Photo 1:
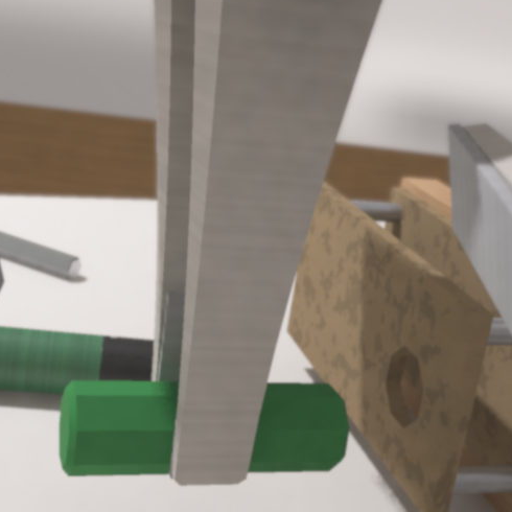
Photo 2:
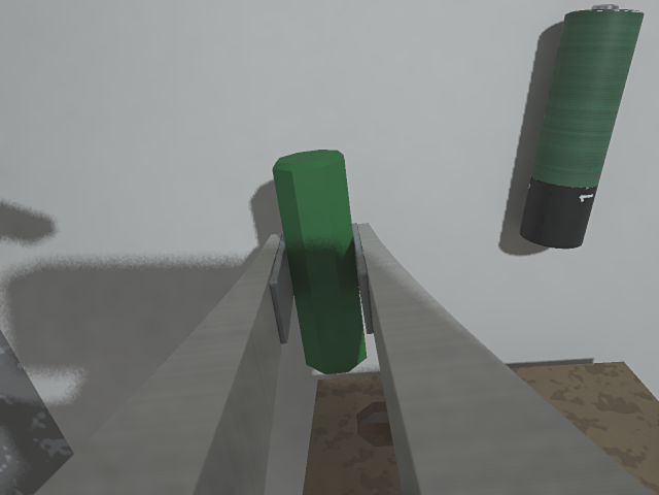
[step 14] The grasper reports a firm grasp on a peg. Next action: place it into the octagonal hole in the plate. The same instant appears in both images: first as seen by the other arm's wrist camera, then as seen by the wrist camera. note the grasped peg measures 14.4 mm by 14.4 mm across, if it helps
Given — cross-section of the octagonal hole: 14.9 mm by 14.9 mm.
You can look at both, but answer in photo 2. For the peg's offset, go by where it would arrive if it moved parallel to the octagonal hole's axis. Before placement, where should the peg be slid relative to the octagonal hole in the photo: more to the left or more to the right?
It should be slid more to the right.

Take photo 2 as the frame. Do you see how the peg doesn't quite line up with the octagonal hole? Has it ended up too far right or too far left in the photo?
It's ended up too far left.

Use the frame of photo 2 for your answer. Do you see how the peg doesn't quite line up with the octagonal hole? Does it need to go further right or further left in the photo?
It needs to go further right.

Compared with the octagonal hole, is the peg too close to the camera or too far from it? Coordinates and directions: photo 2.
Too far

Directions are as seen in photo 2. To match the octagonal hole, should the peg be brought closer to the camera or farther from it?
Closer
